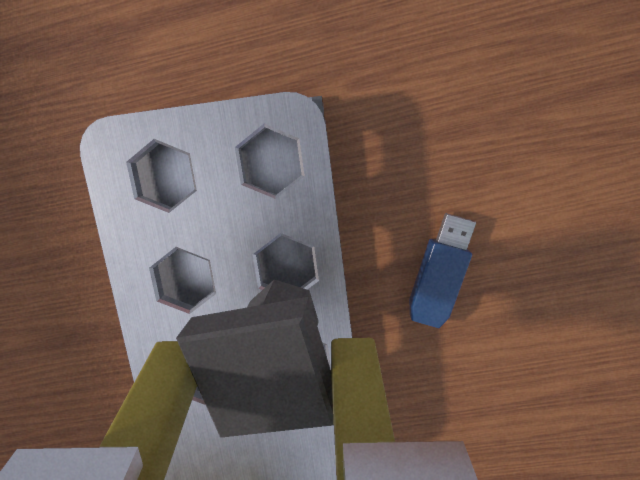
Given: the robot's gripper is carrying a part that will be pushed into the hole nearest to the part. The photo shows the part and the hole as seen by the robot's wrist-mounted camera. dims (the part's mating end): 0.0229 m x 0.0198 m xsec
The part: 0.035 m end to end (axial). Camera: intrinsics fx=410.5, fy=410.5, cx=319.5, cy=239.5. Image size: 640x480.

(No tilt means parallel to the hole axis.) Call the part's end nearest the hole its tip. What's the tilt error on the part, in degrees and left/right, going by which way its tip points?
4° right
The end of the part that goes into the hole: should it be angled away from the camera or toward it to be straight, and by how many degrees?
Away from the camera, 12°
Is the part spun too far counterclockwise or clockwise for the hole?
Counterclockwise
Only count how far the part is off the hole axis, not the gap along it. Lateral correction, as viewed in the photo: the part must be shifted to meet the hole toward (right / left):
Left
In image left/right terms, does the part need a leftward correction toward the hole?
Yes
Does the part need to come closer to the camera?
Yes.
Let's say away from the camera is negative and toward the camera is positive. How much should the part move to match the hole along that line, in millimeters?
+8 mm
